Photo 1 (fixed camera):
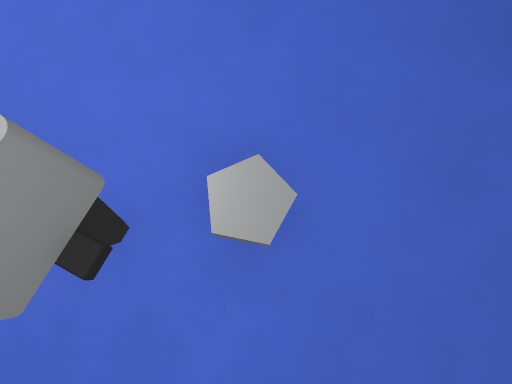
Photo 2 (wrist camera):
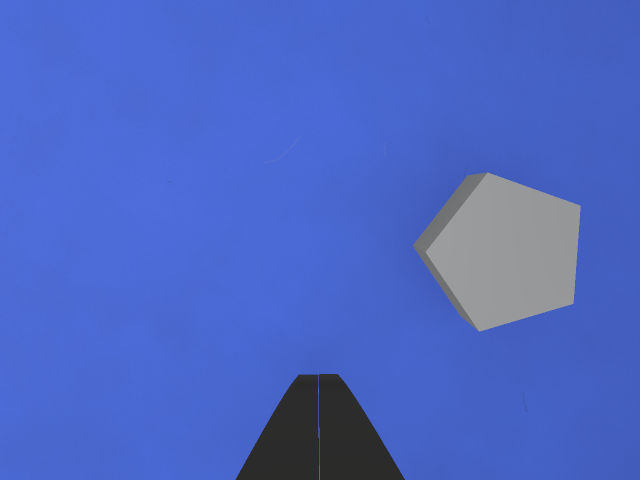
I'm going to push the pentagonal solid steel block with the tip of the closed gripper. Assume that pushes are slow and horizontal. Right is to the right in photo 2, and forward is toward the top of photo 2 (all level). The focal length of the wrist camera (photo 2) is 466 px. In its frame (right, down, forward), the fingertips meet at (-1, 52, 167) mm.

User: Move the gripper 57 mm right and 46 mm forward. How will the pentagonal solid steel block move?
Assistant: It slides along with almost no turn.

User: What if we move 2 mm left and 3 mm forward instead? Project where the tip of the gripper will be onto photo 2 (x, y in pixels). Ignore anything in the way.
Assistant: (312, 377)

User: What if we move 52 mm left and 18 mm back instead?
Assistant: (173, 434)

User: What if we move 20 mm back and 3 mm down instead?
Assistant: (318, 436)
